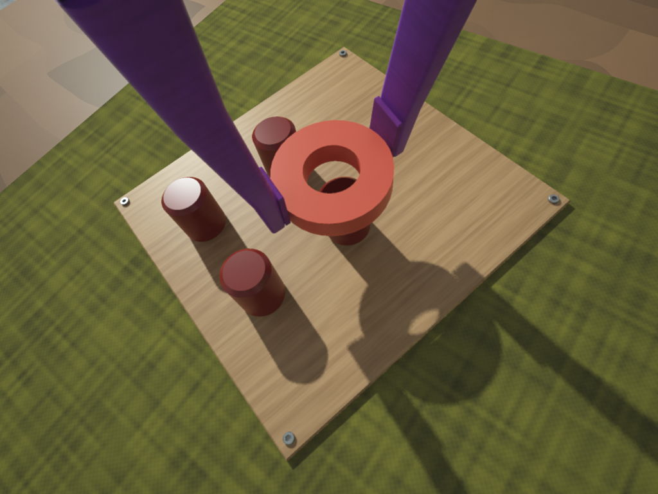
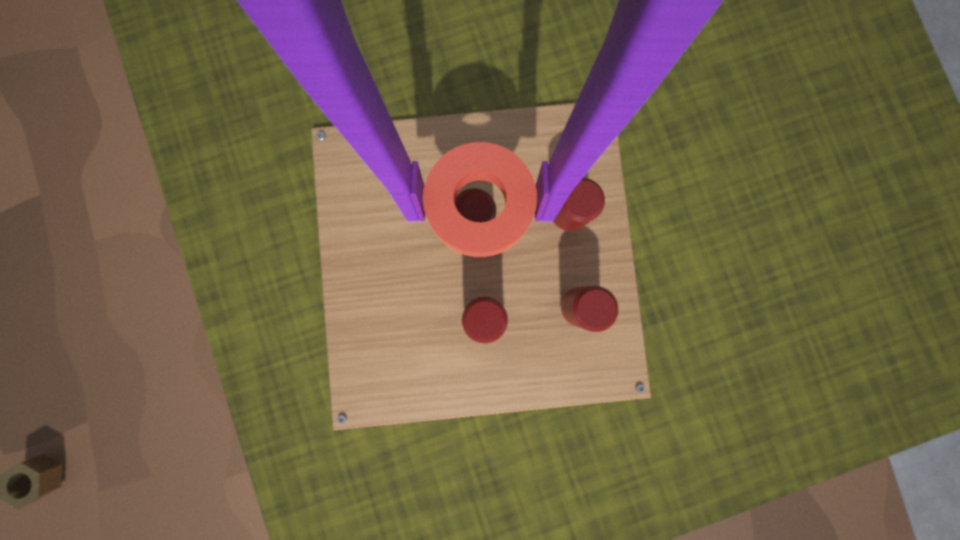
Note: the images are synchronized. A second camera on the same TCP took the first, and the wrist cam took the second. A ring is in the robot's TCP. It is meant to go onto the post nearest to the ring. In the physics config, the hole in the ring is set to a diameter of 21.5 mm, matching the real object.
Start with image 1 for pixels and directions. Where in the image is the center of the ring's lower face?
(333,183)

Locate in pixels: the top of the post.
(342,194)

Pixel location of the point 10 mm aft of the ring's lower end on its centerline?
(331,168)

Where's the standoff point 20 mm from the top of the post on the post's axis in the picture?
(336,163)

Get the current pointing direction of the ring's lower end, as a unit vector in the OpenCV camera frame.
[0.10, 0.42, 0.90]

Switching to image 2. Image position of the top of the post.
(473,209)

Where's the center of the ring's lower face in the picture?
(480,204)

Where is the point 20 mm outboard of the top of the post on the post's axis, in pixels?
(473,198)

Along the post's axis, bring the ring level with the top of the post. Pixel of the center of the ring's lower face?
(479,209)

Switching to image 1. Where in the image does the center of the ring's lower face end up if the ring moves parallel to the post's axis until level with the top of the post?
(336,197)

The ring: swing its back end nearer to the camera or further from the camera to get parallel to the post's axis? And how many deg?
further, 3°

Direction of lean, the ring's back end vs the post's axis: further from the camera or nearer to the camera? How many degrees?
nearer, 3°

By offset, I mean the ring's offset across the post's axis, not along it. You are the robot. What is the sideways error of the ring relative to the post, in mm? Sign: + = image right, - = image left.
-2 mm

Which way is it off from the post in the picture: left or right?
Left

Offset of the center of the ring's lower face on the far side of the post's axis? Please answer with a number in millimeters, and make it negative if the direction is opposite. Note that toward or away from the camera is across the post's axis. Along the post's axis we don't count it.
-1

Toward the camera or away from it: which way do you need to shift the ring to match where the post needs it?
Away
